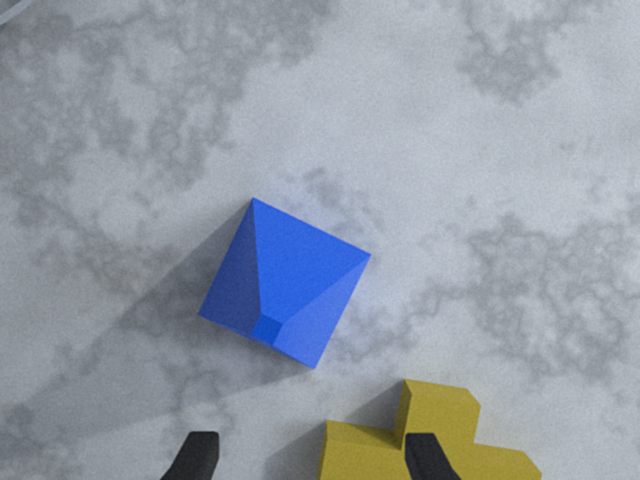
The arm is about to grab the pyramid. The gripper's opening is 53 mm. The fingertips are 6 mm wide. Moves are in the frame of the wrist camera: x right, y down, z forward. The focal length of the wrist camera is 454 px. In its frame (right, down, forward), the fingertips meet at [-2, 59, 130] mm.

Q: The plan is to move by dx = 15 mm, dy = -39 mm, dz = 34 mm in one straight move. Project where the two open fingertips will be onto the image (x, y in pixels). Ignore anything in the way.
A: [282, 294] and [428, 295]

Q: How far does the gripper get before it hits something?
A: About 31 mm

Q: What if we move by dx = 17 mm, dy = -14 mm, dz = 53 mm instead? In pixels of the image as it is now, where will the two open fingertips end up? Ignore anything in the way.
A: [290, 350] and [421, 351]

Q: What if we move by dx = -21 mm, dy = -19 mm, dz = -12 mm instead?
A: [128, 394] and [331, 396]
